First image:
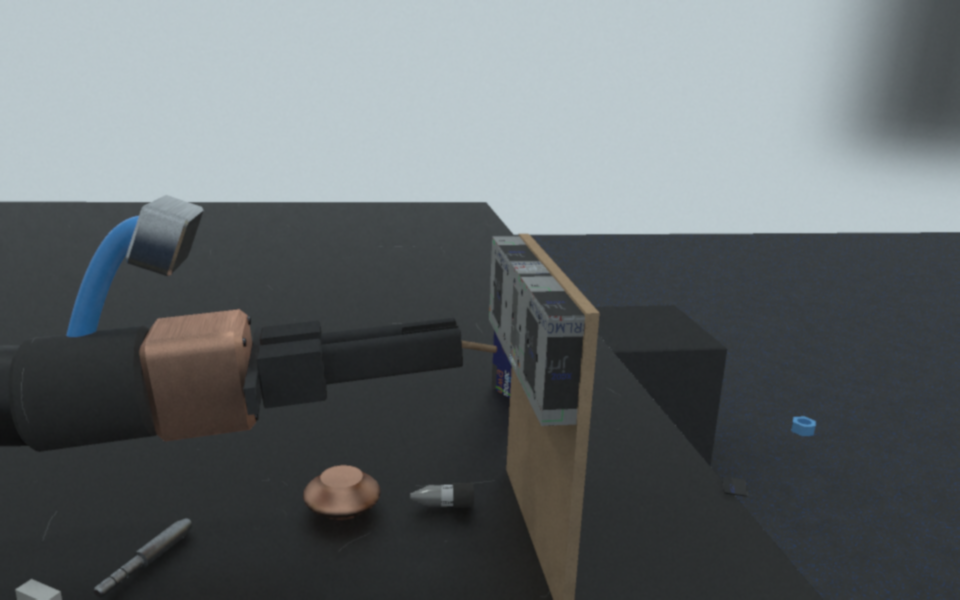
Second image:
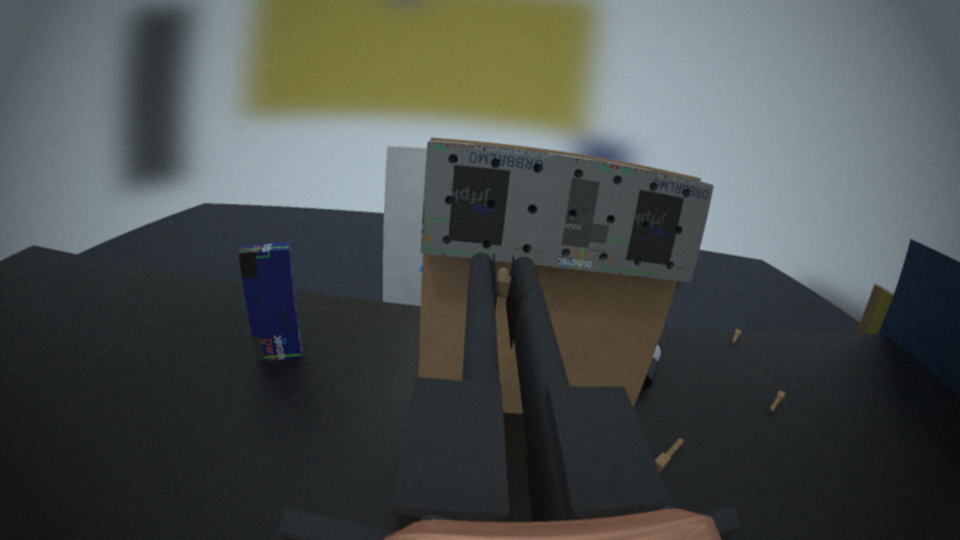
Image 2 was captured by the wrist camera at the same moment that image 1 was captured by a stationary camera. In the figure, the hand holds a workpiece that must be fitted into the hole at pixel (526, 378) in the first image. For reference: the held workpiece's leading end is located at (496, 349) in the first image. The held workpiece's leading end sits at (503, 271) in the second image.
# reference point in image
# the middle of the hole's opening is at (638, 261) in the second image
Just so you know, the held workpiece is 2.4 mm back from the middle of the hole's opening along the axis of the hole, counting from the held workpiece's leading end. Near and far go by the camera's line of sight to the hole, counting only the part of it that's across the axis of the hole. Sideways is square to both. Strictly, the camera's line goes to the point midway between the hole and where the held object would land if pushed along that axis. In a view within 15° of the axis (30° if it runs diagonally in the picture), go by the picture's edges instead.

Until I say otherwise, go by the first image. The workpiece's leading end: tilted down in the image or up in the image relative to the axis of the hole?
down

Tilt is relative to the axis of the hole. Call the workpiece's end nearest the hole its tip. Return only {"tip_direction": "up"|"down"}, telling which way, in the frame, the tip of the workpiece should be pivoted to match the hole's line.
{"tip_direction": "up"}

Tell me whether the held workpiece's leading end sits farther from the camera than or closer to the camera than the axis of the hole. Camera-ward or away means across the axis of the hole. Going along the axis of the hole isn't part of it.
farther

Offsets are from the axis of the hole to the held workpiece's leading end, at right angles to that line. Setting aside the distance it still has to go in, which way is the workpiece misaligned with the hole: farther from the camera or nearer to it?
Farther

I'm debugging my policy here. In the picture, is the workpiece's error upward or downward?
Upward

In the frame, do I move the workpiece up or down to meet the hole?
down
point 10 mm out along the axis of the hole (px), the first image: (506, 379)
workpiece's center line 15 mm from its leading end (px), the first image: (471, 345)
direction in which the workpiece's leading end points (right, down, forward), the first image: [0.98, 0.16, 0.14]
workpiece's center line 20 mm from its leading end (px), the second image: (502, 280)
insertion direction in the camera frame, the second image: [0.03, -0.35, 0.94]
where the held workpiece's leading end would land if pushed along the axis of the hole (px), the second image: (503, 269)
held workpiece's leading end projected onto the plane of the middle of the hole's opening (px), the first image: (500, 349)
